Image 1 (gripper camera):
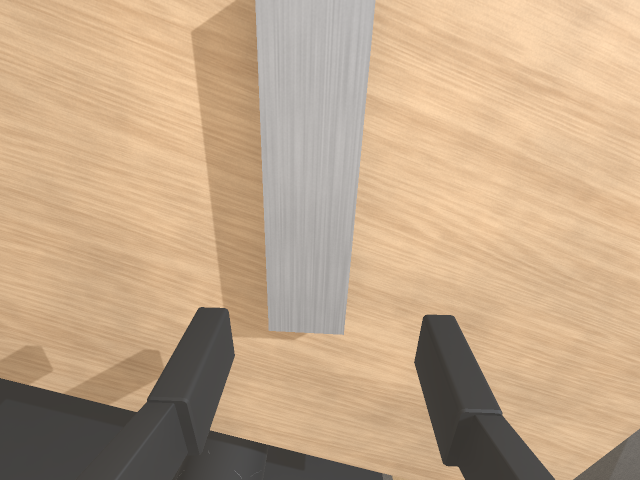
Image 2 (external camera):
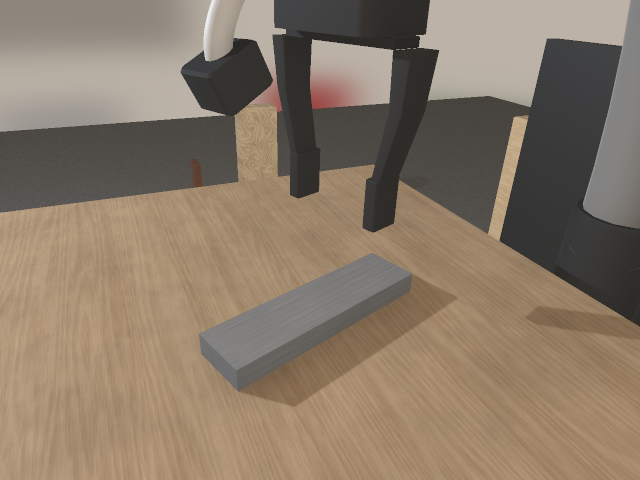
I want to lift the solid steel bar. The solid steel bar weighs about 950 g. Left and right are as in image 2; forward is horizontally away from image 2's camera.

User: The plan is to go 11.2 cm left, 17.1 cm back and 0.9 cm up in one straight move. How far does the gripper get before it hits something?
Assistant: All the way
